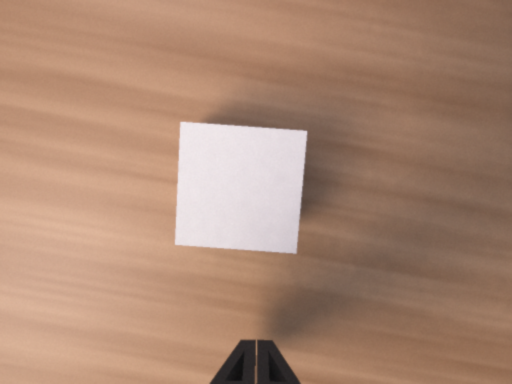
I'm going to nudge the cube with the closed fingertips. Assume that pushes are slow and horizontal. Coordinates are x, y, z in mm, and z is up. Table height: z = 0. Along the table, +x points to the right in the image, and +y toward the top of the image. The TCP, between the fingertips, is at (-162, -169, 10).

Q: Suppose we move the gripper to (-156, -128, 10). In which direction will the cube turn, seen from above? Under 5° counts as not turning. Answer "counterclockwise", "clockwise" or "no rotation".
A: counterclockwise
